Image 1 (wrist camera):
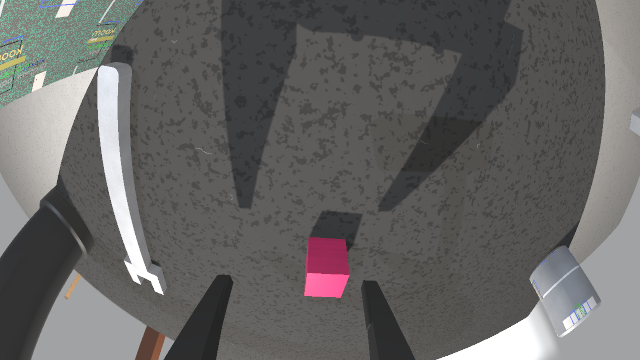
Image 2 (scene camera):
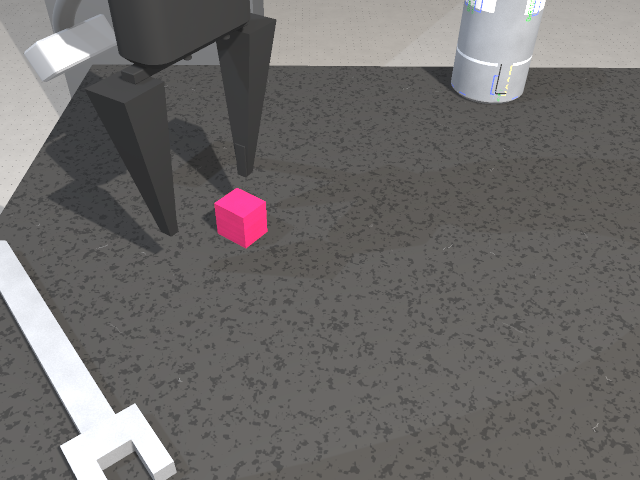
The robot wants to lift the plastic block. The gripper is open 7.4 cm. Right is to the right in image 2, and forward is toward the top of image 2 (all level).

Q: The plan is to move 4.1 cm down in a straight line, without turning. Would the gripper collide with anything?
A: Yes
